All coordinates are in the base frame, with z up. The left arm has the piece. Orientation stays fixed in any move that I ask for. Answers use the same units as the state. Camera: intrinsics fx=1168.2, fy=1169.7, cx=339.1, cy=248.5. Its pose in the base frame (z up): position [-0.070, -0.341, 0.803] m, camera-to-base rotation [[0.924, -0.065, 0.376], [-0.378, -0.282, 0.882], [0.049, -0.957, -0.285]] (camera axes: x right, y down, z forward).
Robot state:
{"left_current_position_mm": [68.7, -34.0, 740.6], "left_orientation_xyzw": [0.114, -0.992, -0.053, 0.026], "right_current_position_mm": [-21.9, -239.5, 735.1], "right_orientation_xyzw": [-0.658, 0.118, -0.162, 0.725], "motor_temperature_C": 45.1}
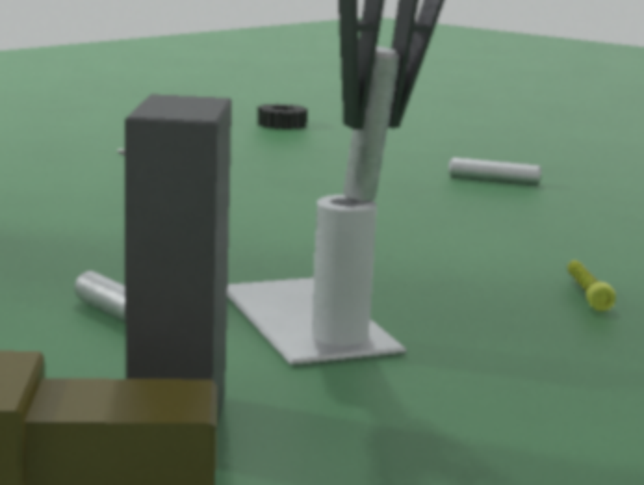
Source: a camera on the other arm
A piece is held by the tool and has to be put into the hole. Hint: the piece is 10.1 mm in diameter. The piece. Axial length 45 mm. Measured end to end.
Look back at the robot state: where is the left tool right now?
[68.7, -34.0, 740.6]
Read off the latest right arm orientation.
[-0.658, 0.118, -0.162, 0.725]
